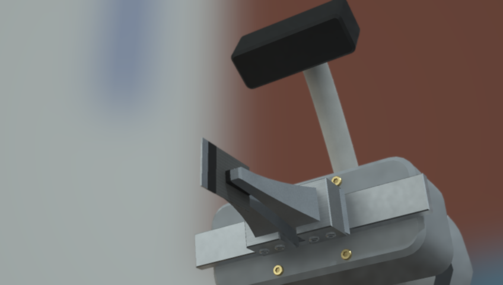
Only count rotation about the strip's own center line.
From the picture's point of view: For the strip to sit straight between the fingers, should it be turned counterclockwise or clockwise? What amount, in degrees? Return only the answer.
counterclockwise, 5 degrees
